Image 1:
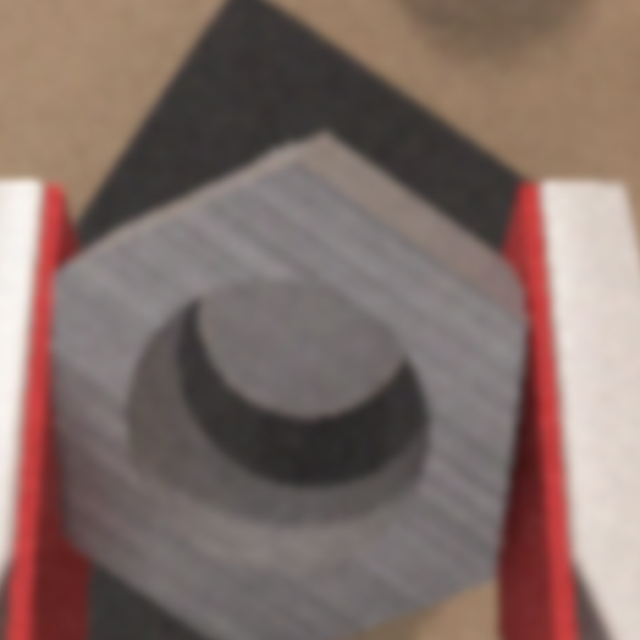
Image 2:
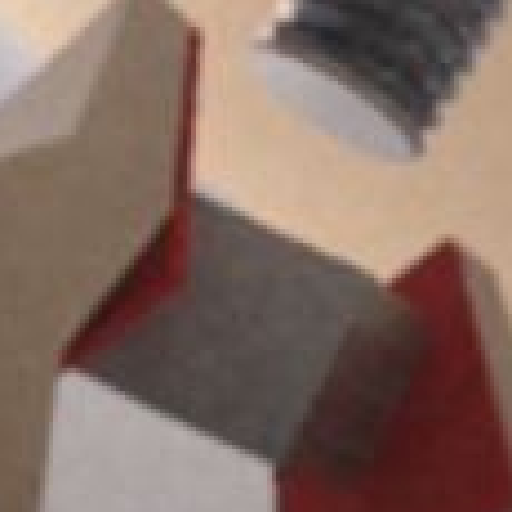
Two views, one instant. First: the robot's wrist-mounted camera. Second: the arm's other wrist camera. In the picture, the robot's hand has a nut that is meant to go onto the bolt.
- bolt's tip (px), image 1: (307, 314)
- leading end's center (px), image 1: (306, 364)
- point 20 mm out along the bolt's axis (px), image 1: (311, 379)
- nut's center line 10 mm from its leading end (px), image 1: (284, 410)
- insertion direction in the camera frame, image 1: [0.00, -0.22, 0.97]
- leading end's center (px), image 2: (249, 242)
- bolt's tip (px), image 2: (330, 109)
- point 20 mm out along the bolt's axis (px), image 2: (181, 326)
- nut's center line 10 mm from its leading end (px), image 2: (188, 363)
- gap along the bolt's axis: 12.1 mm
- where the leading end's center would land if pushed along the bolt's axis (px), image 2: (338, 111)
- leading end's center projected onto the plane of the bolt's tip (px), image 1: (305, 326)

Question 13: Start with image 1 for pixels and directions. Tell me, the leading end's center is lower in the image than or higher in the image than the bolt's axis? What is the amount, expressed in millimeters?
lower, 0.9 mm

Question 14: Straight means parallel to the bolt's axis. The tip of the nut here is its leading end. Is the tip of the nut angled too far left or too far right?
Too far right

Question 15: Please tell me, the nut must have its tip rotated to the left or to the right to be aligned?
To the left.

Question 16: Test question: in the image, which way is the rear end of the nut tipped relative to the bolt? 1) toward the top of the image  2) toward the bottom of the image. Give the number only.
2

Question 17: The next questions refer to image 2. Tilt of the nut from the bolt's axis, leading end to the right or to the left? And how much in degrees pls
left, 8°

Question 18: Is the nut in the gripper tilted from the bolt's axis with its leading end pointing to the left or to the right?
left
